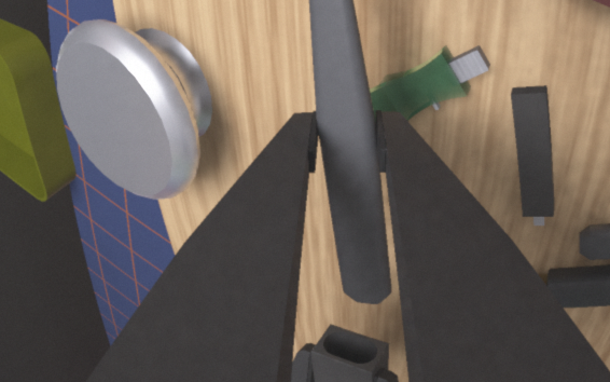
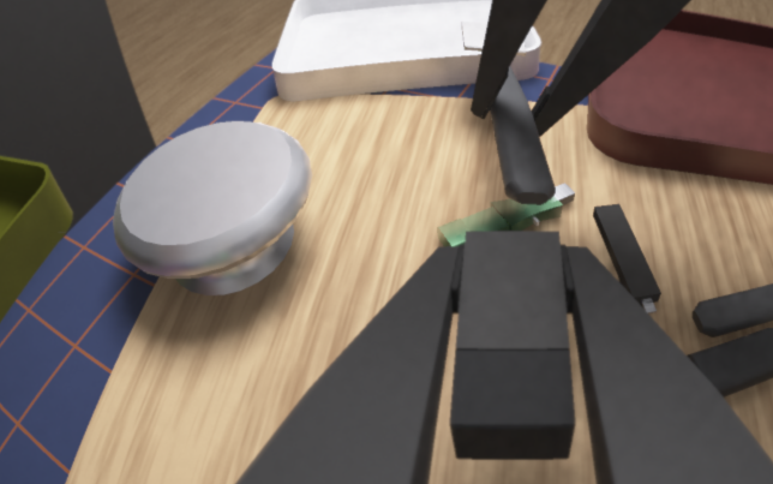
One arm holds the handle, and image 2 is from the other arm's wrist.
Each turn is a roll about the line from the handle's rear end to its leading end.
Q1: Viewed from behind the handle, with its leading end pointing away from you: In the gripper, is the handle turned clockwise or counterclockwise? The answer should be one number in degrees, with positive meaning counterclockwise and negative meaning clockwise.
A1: -17.9
